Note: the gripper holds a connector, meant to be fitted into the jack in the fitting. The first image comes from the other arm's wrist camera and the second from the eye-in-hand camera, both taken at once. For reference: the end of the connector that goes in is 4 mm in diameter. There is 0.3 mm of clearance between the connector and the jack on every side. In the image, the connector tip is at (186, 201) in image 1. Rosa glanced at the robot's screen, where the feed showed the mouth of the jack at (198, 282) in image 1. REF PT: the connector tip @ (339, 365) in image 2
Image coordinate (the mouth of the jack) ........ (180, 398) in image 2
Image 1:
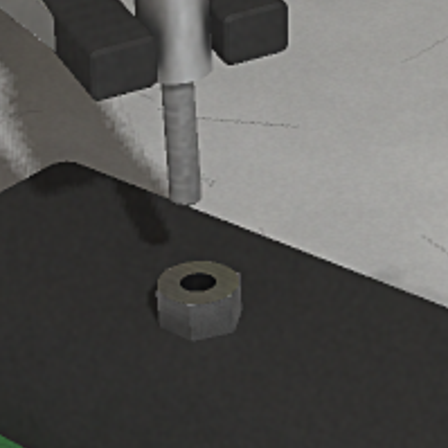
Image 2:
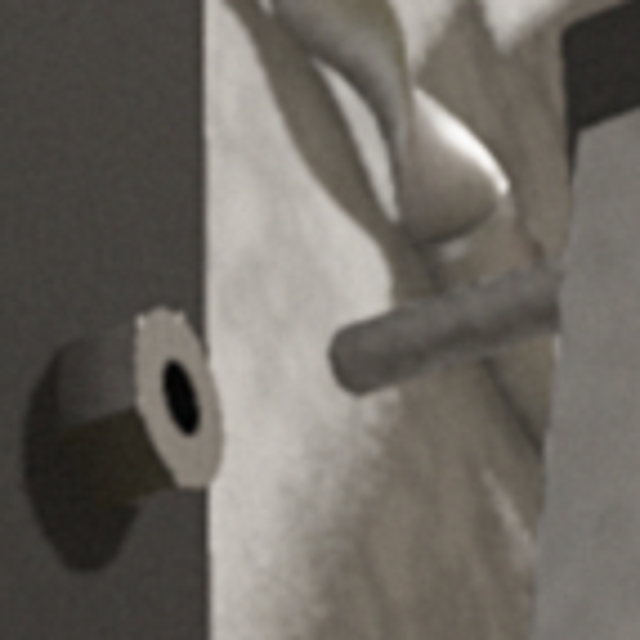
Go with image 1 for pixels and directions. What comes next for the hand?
Move the connector 1 mm right and 2 mm toward the camera. Then push it straight in.
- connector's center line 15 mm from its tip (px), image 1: (178, 91)
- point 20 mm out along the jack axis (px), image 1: (186, 140)
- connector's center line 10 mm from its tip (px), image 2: (501, 312)
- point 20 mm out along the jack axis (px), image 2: (497, 293)
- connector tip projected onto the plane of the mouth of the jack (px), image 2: (172, 420)
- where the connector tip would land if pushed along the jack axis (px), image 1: (191, 274)

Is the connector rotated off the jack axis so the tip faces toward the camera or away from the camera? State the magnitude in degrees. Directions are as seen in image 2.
away, 1°

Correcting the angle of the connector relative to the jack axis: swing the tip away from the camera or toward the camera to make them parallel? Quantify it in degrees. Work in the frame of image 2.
toward, 1°

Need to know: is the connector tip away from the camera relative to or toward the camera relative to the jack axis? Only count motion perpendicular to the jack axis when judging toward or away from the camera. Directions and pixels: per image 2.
toward
